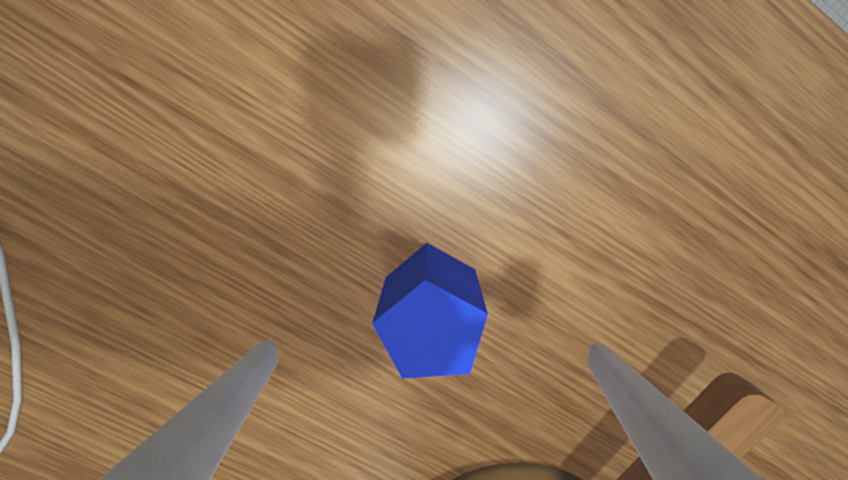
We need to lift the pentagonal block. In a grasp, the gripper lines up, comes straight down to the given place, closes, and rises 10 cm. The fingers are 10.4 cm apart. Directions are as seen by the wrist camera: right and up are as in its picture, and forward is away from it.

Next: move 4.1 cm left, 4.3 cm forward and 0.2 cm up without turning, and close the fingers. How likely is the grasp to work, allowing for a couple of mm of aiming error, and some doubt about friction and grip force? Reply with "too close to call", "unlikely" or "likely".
unlikely

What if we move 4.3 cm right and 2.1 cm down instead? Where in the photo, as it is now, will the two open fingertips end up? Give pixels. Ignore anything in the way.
(403, 414) and (718, 418)

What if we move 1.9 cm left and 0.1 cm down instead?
(220, 356) and (531, 359)
